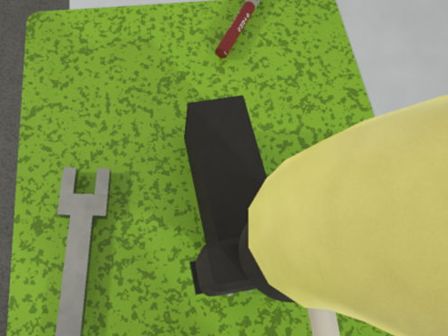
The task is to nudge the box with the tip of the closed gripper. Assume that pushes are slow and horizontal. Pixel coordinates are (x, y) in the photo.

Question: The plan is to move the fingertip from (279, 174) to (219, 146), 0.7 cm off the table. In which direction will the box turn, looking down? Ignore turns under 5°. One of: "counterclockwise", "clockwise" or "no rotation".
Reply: counterclockwise
